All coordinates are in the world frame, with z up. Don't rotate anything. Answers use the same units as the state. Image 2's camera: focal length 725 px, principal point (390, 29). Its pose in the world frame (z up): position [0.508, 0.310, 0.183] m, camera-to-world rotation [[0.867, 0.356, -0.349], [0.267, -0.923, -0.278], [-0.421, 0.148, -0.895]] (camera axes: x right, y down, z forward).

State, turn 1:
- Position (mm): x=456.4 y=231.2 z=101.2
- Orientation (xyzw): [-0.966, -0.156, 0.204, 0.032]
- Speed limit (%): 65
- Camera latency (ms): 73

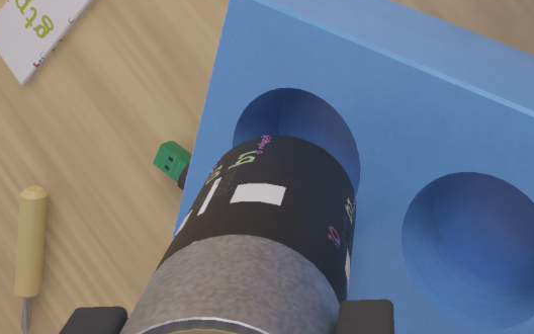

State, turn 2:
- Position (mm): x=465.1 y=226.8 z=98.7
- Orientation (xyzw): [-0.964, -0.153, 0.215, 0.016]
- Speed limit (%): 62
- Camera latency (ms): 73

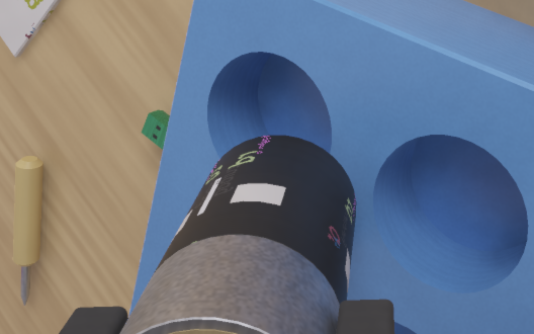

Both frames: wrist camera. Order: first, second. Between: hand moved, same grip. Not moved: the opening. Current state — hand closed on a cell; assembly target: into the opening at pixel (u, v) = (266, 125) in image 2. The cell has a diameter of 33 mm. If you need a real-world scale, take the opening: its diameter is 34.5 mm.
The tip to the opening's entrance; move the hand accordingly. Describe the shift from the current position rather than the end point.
x=-13.7 y=10.2 z=-10.5
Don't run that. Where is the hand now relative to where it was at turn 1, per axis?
x=8.7 y=-4.4 z=-2.5
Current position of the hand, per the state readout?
x=465.1 y=226.8 z=98.7
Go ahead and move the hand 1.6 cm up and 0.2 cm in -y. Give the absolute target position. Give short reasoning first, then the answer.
Now at x=465.1 y=226.8 z=98.7
Move by x=0.0 y=-2.0 z=16.0
x: 465.1 + 0.0 = 465.1
y: 226.8 - 2.0 = 224.8
z: 98.7 + 16.0 = 114.7
Answer: x=465.1 y=224.8 z=114.7
